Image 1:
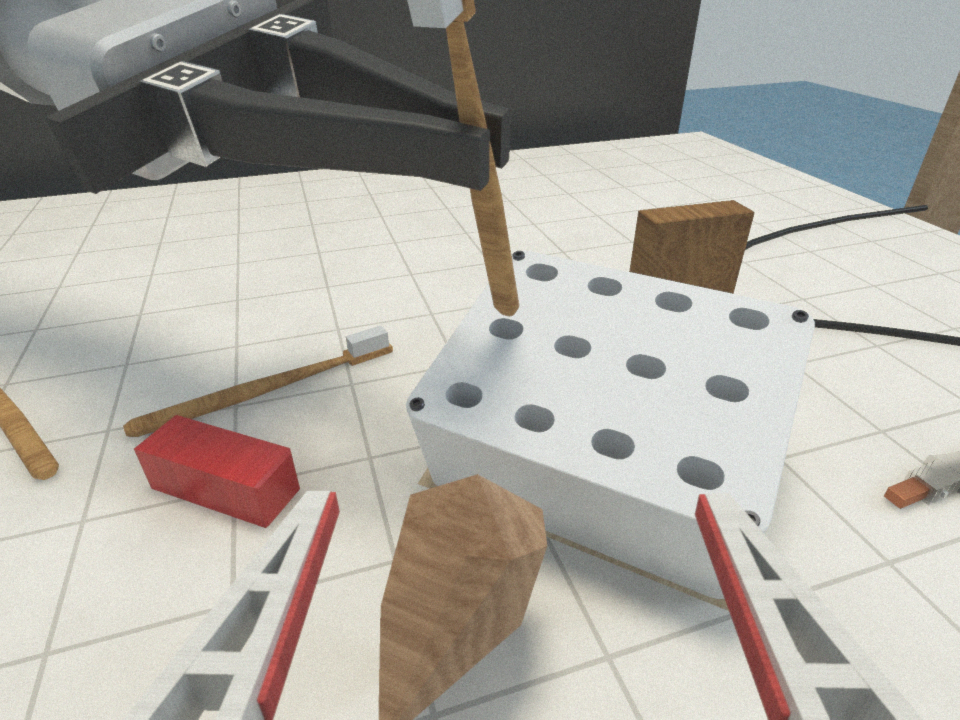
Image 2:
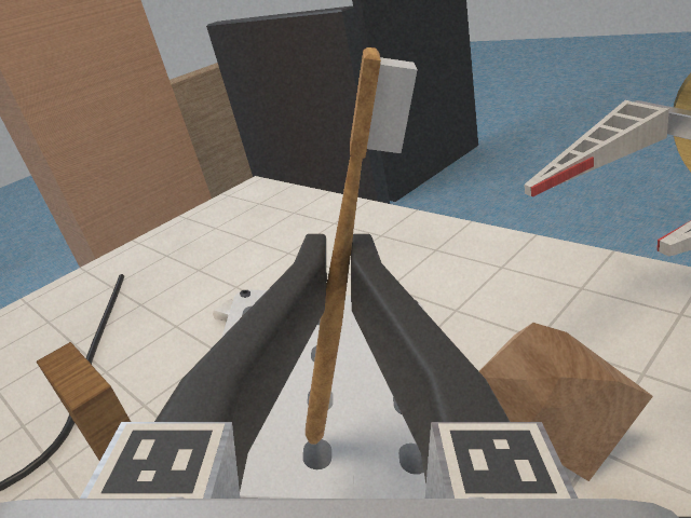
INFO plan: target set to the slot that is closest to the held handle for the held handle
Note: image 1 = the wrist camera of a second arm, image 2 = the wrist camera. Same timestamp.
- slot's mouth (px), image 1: (506, 328)
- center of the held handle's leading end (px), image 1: (507, 312)
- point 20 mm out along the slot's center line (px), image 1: (500, 291)
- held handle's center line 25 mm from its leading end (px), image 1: (499, 265)
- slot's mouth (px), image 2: (317, 453)
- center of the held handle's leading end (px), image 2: (313, 437)
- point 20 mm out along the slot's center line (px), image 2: (320, 415)
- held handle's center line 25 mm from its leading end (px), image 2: (321, 387)
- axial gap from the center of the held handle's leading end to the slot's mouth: 7.8 mm
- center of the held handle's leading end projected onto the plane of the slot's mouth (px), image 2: (312, 451)
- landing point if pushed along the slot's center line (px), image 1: (509, 326)

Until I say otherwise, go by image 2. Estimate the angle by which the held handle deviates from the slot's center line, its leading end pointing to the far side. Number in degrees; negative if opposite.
0

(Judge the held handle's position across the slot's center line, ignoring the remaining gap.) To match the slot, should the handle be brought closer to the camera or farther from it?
Closer

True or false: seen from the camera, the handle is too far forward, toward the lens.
False

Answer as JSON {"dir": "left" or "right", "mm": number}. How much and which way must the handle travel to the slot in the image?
{"dir": "right", "mm": 1.8}

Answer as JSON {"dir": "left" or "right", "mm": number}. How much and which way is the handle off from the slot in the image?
{"dir": "left", "mm": 1.8}
